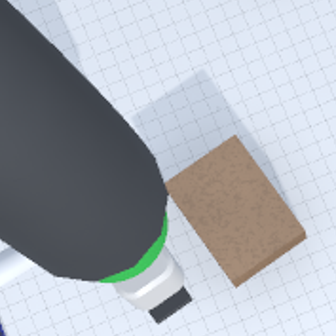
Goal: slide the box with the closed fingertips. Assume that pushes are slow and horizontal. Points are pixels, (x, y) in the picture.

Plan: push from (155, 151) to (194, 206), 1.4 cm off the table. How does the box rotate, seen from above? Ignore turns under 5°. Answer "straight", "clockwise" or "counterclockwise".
counterclockwise

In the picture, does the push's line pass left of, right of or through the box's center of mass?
Left of it

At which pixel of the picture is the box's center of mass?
(235, 211)

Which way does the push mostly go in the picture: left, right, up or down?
down
